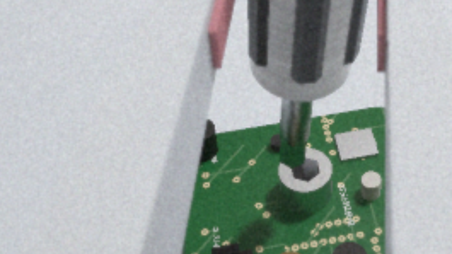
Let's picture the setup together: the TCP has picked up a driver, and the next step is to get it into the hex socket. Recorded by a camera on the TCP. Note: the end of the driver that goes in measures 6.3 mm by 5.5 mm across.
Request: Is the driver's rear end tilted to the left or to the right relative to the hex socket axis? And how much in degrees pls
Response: 4° right
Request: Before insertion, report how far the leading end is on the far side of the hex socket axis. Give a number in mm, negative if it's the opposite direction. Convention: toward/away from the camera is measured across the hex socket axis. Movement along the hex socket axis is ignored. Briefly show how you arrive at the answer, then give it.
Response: Leading end at (292, 156), hex socket at (305, 169)
Gap along the axis ≈ 9.6 mm
Pushed straight in, it lands at (293, 183)
Its miss has a component of 13.4 px nearer to the camera
Scale that way ≈ 3.6 px/mm
Offset = 13.4 / 3.6 = 3.7 mm
Answer: -3.7
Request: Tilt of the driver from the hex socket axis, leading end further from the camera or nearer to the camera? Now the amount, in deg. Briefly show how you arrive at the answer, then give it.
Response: If it were straight, the driver would be seen about 38° from end-on
It's seen about 29° from end-on
Its rear end leans 38 - 29 = 9° nearer to the camera, so its leading end points further from the camera
Answer: 9° further
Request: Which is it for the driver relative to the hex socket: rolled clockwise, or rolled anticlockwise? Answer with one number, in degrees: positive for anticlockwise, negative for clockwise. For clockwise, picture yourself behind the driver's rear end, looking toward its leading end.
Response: -14
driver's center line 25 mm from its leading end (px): (297, 93)
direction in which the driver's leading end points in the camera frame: [-0.12, 0.66, 0.74]
